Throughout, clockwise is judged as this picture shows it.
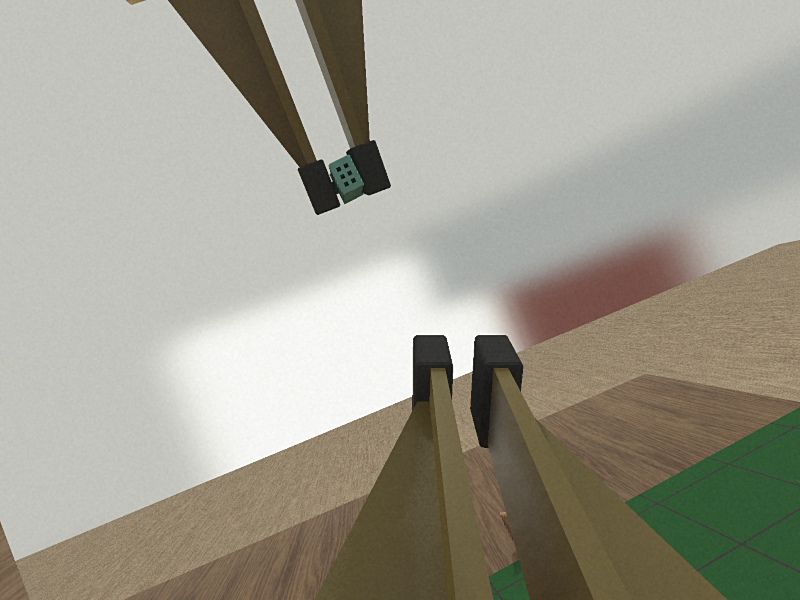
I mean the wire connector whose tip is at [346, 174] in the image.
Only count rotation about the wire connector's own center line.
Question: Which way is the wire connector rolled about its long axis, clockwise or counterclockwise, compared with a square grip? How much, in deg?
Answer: 6° counterclockwise
